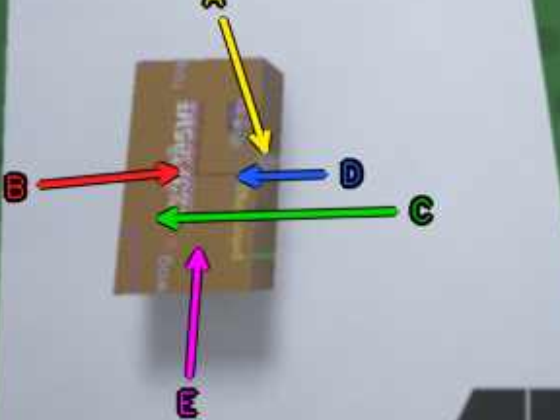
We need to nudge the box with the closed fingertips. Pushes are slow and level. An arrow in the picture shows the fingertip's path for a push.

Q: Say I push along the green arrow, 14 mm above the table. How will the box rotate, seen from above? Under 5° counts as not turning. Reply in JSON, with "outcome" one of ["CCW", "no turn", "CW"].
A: {"outcome": "CW"}
